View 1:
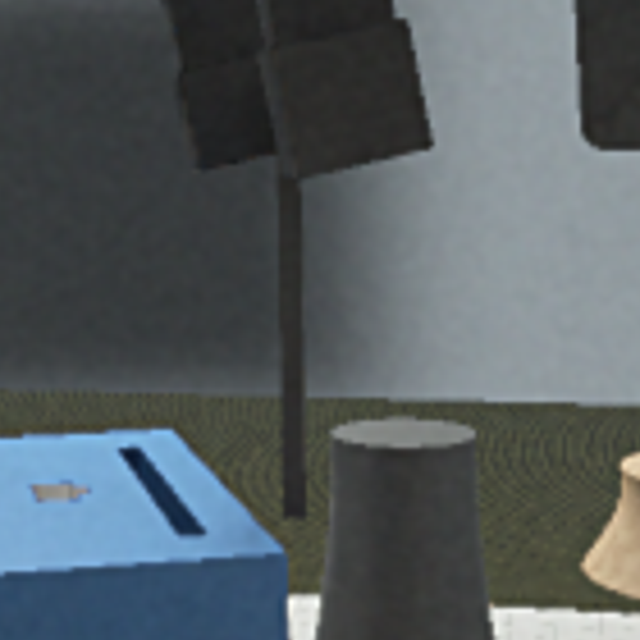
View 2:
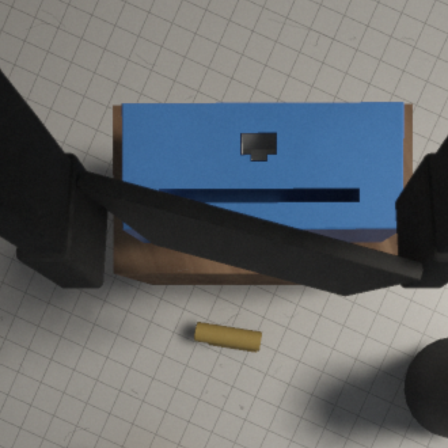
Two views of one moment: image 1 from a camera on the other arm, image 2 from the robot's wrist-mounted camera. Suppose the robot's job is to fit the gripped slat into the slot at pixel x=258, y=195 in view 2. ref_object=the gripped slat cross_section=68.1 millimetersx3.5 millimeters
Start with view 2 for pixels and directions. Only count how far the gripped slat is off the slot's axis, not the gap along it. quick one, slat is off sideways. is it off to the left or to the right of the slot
to the left
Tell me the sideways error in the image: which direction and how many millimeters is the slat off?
Left, 2.6 mm
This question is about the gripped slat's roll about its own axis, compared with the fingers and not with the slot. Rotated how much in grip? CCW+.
-15°
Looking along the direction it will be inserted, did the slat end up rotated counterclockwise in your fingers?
No
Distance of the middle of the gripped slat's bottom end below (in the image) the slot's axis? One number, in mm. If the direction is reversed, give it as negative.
24.4
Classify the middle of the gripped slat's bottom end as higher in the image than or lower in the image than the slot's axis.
Lower
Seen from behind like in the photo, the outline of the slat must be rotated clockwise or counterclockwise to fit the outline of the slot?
counterclockwise
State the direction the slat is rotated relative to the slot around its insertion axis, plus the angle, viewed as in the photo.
clockwise, 15°
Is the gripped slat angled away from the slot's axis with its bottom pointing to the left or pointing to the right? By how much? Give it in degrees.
1° left
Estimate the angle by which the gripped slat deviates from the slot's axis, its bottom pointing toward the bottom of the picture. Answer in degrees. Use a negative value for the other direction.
0
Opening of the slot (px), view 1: (156, 486)
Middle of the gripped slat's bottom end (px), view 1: (296, 475)
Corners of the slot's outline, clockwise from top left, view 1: (115, 447), (139, 446), (209, 535), (178, 537)
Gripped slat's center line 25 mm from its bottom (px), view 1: (293, 334)
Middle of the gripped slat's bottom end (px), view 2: (251, 266)
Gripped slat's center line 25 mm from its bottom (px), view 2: (251, 256)
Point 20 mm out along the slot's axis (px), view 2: (258, 178)
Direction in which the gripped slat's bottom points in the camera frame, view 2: [-0.02, -0.02, 1.00]
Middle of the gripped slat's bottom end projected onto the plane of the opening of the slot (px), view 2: (251, 266)
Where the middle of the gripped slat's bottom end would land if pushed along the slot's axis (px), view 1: (296, 481)
